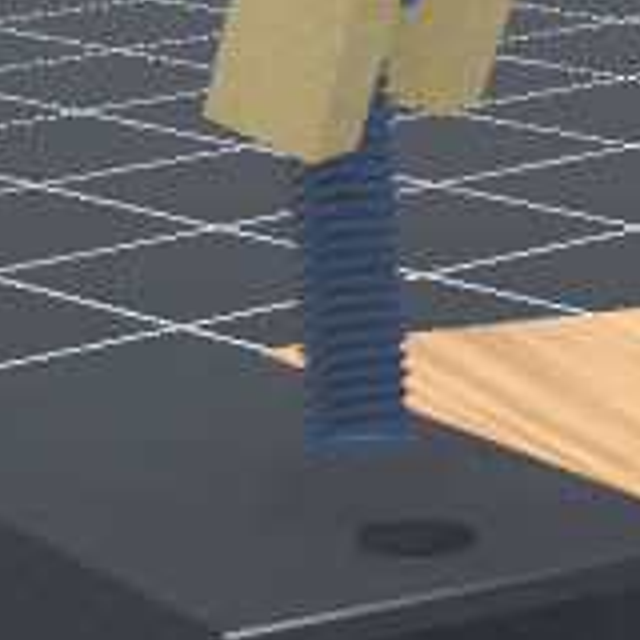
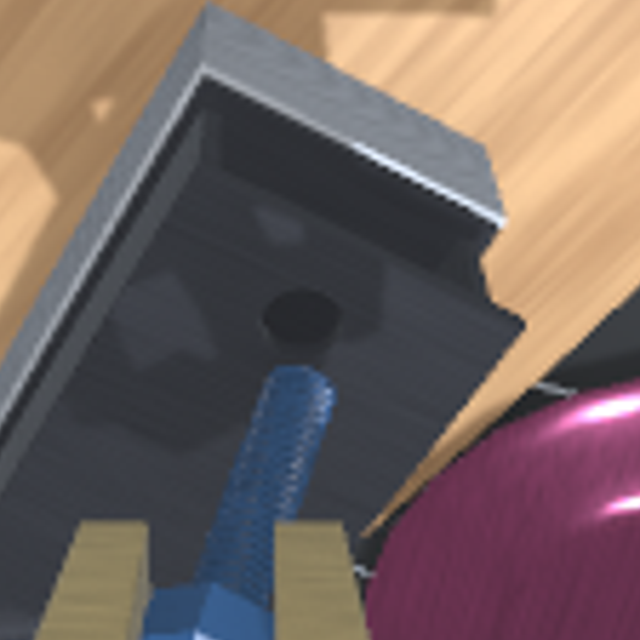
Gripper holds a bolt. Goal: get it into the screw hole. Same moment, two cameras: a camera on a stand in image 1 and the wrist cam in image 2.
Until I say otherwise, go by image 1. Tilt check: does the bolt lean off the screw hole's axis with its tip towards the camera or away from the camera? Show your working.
If it were straight, the bolt would be seen about 75° from end-on
It's seen about 95° from end-on
Its tail end leans 95 - 75 = 20° away from the camera, so its tip points towards the camera
Answer: Towards
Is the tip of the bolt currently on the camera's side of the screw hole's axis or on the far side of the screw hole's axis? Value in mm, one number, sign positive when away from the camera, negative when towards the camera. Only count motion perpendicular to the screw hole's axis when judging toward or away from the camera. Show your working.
Image 1: tip at (359, 448), screw hole at (415, 537)
Image 2: tip at (301, 387), screw hole at (302, 323)
Let g be the gap along the axis, d the offset away from image 1's camera, and s the offset to the right in image 1
s ≈ -4.9 mm
In image 1 it looks 7.8 mm out along the axis: 0.96 g + 0.29 d = 7.8
In image 2 it looks -0.5 mm across the axis (right is positive): -0.91 d - 0.42 s = -0.5
Solving: g = 7.3 mm, d = 2.8 mm
Answer: 2.8
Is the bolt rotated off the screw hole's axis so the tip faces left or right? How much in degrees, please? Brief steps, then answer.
Tip at (359, 448)
20 mm back along its center line: (344, 220)
If it were straight, that would be at (360, 222)
The difference has a component of 16.9 px left
At about 11.56 px/mm, that's 16.9 / 11.56 = 1.5 mm
Its tail end leans asin(1.5 / 20) = 4° that way, so its tip points right
Answer: Right, 4°
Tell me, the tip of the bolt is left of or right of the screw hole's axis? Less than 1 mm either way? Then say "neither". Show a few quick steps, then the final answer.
Tip at (359, 448), screw hole at (415, 537)
Gap along the axis ≈ 7.3 mm
Pushed straight in, it lands at (359, 528)
Its miss has a component of 55.9 px left
Scale that way ≈ 11.39 px/mm
Offset = 55.9 / 11.39 = 4.9 mm
Answer: Left
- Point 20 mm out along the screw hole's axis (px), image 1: (417, 313)
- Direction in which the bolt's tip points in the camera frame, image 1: [0.07, 1.00, 0.01]
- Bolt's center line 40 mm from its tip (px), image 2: (216, 628)
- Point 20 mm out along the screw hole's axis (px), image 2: (305, 410)
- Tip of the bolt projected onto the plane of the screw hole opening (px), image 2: (300, 356)
